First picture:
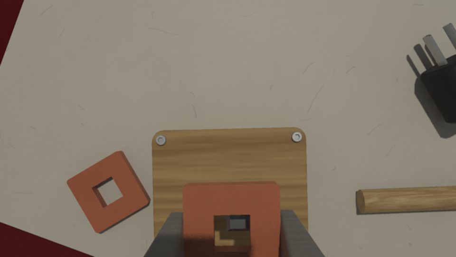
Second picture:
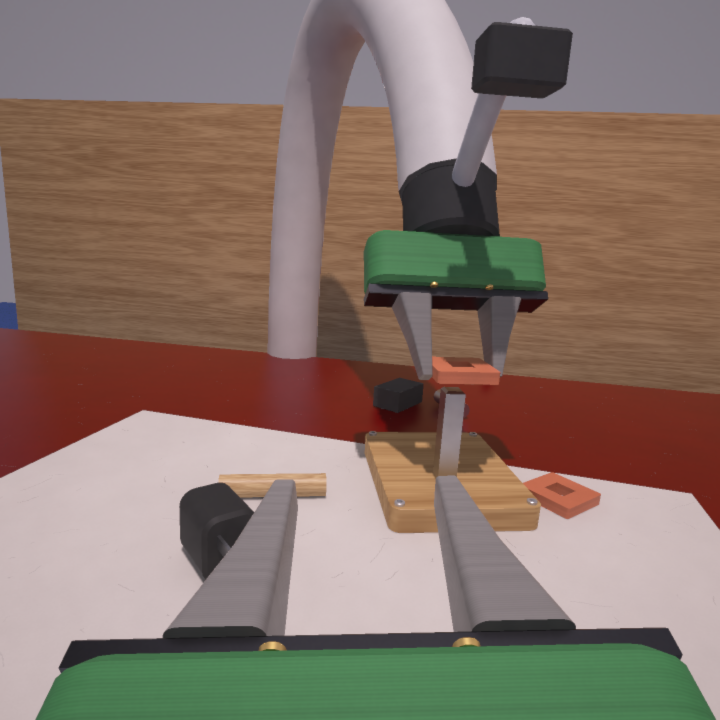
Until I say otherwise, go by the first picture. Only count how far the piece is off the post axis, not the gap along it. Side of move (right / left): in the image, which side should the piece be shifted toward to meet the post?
Right
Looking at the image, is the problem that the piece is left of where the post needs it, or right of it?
It's left of it.
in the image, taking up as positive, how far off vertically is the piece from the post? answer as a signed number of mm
-2.1 mm
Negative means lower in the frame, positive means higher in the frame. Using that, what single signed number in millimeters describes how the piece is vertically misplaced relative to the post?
-2.1 mm
